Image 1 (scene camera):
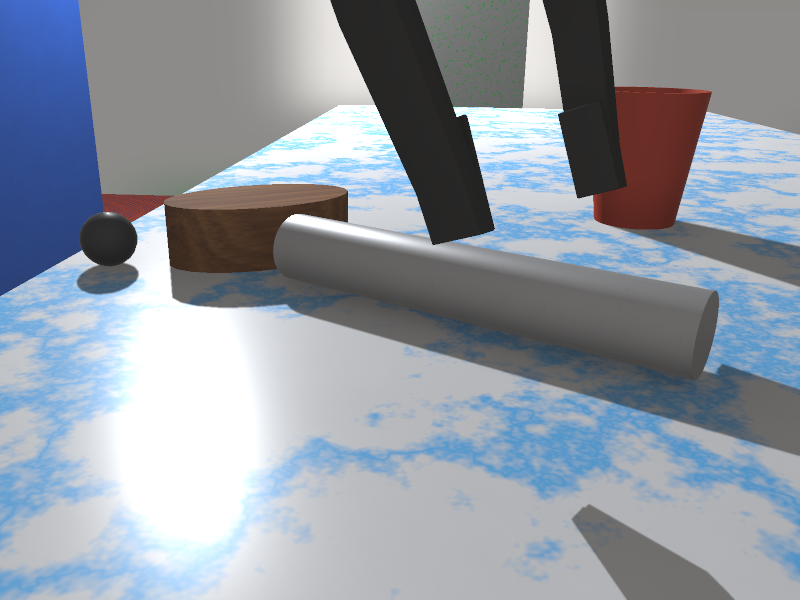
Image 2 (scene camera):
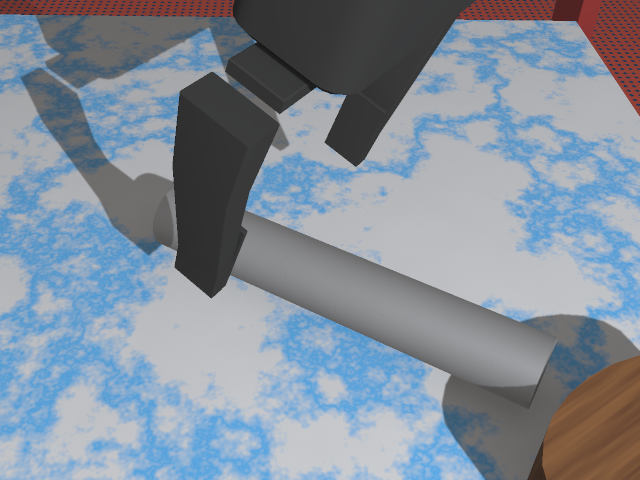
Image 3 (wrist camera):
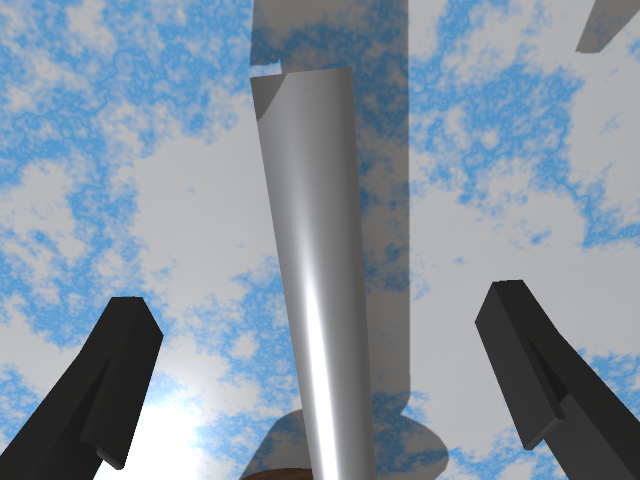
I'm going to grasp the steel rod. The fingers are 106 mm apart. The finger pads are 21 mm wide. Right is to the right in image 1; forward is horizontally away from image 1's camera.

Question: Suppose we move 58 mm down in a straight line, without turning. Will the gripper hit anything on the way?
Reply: Yes.
